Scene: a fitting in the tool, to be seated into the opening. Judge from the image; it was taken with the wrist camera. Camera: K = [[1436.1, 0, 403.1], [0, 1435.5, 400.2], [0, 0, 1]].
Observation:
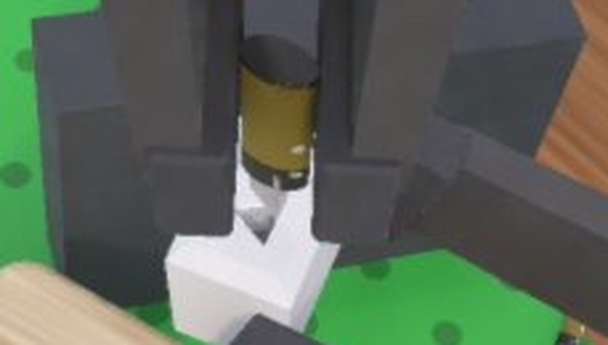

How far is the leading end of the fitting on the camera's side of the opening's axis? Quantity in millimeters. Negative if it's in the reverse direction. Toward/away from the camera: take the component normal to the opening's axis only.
1.0

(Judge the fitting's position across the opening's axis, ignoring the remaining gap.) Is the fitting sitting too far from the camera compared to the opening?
No

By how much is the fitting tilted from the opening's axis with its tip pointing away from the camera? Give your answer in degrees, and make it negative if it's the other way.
0

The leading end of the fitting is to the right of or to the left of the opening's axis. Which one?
right

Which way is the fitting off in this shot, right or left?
It's off to the right.
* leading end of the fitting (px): (273, 197)
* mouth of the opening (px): (260, 219)
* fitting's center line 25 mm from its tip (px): (278, 71)
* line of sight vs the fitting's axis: 25°
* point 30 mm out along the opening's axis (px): (263, 76)
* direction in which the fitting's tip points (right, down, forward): [-0.10, 0.29, 0.95]

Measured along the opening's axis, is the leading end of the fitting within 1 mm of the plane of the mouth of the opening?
no
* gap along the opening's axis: 7.8 mm
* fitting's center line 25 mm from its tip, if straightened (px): (278, 71)
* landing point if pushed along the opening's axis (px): (272, 228)
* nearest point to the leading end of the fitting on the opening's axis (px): (261, 187)
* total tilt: 0°
